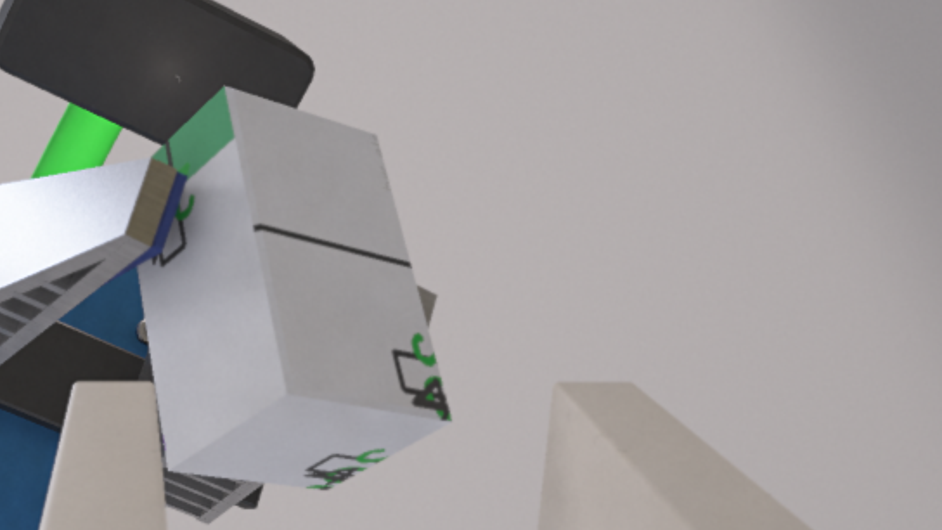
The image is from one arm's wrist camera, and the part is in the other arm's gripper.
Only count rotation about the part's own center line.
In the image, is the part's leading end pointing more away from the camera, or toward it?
Toward

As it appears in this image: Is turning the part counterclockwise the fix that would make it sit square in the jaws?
No

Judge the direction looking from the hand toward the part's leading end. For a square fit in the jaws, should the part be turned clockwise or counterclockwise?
Counterclockwise
